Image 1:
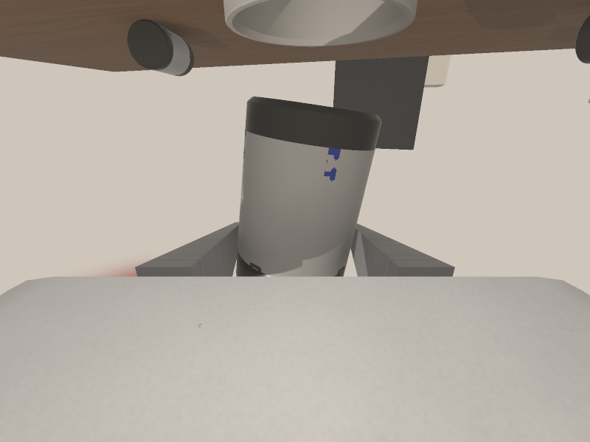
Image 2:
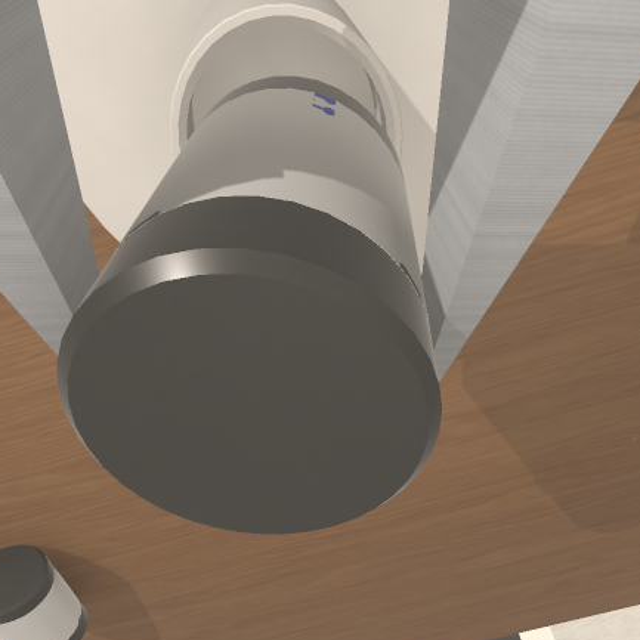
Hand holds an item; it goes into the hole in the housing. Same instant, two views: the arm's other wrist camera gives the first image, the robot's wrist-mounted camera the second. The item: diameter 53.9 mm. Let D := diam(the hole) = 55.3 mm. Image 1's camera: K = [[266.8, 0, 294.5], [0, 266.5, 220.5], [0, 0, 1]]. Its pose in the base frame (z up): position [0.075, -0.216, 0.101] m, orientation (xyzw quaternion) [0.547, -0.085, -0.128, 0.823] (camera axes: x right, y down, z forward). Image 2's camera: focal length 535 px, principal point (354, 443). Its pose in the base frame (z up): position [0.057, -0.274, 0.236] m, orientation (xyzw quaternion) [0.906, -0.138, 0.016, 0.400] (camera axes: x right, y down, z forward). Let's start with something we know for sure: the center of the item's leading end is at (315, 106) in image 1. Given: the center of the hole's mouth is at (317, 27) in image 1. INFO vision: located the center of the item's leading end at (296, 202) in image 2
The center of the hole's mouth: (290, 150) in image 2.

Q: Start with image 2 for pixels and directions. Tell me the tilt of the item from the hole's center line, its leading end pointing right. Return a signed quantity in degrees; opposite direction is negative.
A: 8
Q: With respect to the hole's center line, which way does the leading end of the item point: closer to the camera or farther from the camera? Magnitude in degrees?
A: 1 degree farther
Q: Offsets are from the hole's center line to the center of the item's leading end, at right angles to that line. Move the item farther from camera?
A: No
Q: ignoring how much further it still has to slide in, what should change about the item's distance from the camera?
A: make it closer
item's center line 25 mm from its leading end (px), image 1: (305, 167)
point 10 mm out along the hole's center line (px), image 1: (316, 60)
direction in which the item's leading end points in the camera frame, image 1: [0.14, -0.91, -0.38]
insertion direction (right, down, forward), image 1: [0.00, -0.92, -0.39]
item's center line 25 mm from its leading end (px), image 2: (288, 248)
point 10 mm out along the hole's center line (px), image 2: (292, 164)
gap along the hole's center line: 25.5 mm
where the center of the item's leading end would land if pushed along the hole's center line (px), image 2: (290, 164)
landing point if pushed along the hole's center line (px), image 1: (317, 30)
